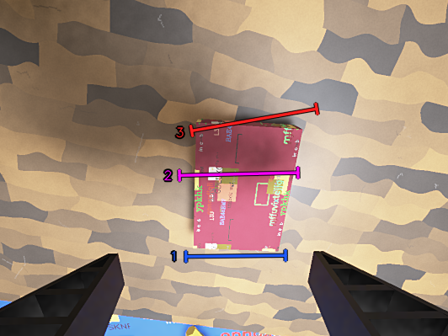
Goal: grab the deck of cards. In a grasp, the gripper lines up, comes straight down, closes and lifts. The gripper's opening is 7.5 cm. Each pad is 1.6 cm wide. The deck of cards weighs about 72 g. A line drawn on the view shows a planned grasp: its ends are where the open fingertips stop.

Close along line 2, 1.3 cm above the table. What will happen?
It's held firmly, and lifts cleanly.
